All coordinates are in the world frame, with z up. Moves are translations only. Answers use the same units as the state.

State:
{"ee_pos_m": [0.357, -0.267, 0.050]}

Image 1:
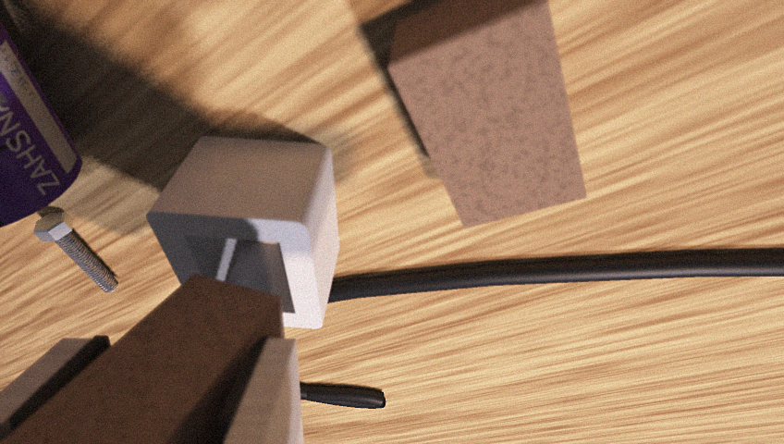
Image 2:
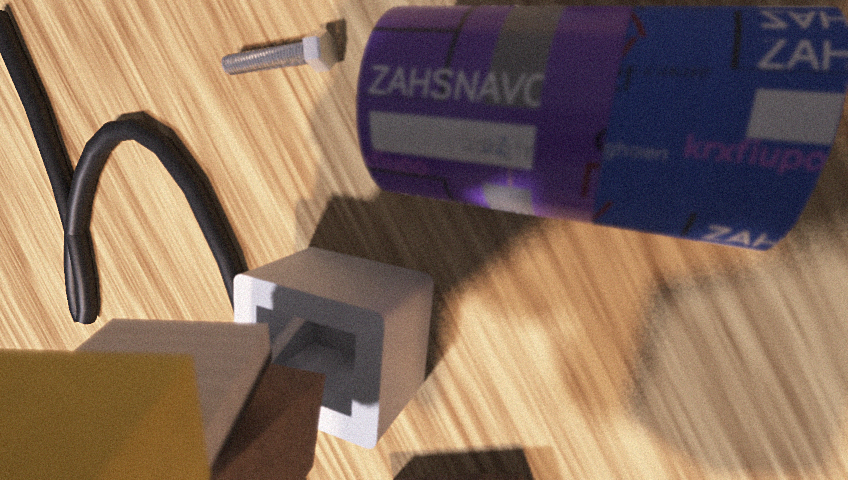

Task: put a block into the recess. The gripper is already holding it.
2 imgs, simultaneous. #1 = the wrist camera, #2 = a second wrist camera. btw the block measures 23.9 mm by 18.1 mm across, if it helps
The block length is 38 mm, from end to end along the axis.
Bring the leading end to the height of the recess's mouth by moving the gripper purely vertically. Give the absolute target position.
[0.357, -0.267, 0.038]
